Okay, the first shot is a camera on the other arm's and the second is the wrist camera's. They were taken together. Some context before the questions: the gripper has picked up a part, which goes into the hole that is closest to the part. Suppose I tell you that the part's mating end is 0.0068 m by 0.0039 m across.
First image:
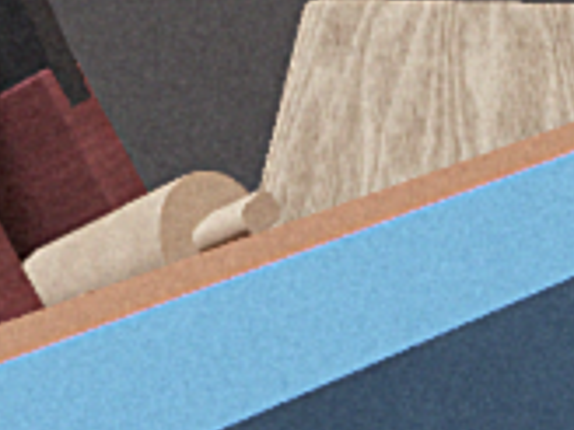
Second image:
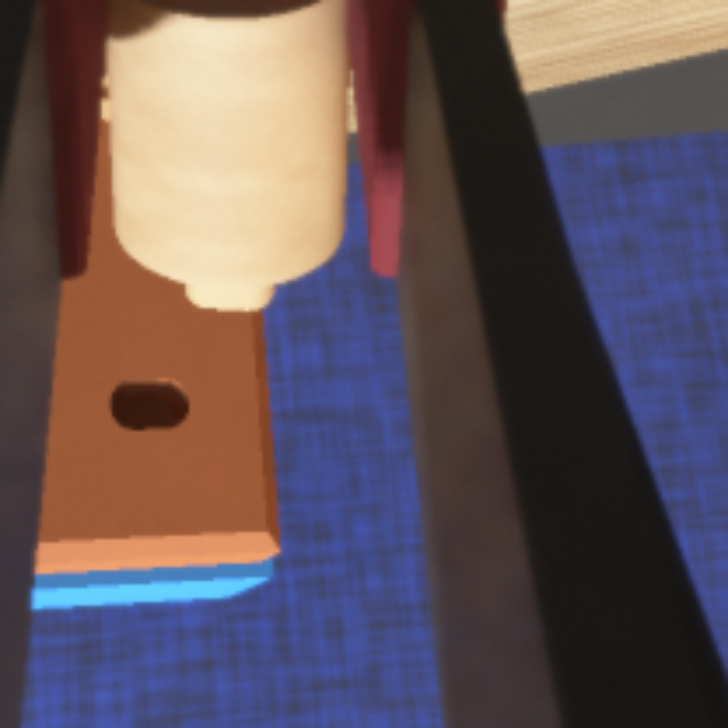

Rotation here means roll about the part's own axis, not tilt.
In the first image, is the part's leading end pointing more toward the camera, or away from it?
toward
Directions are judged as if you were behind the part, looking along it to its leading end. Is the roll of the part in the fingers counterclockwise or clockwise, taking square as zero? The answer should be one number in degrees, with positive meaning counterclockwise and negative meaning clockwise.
-5.6
